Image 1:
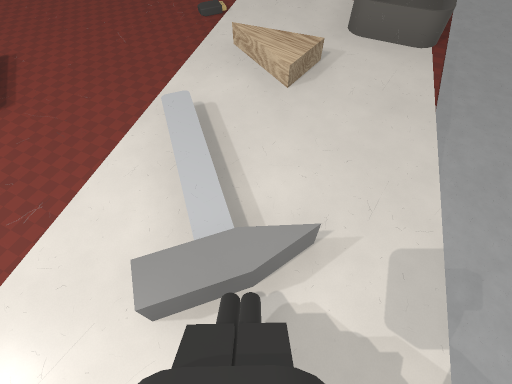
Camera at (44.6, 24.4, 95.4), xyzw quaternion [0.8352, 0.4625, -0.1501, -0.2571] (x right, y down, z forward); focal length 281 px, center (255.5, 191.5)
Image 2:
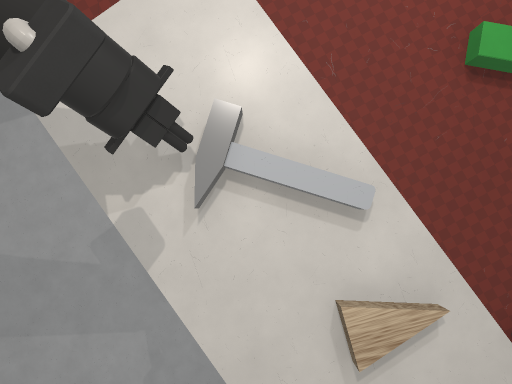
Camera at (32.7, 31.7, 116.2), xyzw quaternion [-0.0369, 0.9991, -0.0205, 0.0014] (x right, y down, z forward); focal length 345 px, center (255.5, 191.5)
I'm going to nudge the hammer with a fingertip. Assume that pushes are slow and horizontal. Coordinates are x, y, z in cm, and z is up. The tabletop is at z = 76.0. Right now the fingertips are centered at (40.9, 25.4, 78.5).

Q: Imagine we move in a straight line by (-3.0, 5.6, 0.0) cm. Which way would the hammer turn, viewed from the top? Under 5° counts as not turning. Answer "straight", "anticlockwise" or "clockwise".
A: anticlockwise
